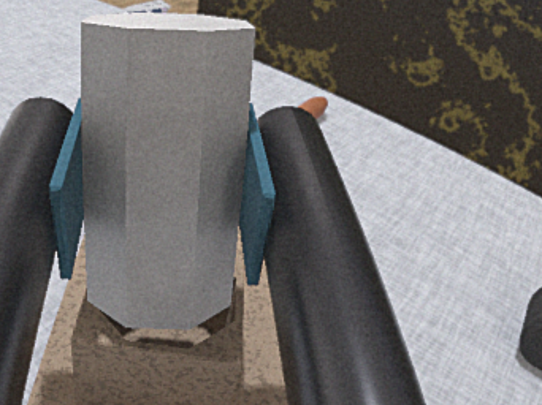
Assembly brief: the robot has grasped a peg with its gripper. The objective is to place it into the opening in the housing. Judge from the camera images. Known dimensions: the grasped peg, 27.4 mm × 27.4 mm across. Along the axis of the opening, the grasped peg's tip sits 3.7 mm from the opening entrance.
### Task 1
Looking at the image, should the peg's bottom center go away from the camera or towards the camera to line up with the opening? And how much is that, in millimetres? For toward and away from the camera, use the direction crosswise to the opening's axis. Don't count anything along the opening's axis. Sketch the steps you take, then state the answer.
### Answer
Bottom at (159, 287), opening at (166, 289)
Gap along the axis ≈ 3.7 mm
Pushed straight in, it lands at (158, 299)
Its miss has a component of 10.9 px towards the camera
Scale that way ≈ 3.56 px/mm
Offset = 10.9 / 3.56 = 3.1 mm
=> 3.1 mm away

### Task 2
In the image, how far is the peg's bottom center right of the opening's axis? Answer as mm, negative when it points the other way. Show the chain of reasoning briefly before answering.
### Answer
Bottom at (159, 287), opening at (166, 289)
Gap along the axis ≈ 3.7 mm
Pushed straight in, it lands at (158, 299)
Its miss has a component of 6.9 px left
Scale that way ≈ 4.87 px/mm
Offset = 6.9 / 4.87 = 1.4 mm
=> -1.4

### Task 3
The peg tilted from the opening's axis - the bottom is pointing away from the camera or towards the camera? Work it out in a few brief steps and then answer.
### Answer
If it were straight, the peg would be seen about 43° from end-on
It's seen about 57° from end-on
Its top leans 57 - 43 = 14° away from the camera, so its bottom points towards the camera
=> towards
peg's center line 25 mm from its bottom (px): (163, 169)
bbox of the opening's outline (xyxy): [93, 240, 236, 347]
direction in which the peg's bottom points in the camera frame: [-0.04, 0.92, 0.40]
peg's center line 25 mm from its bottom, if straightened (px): (170, 186)
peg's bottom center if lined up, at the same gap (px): (167, 277)
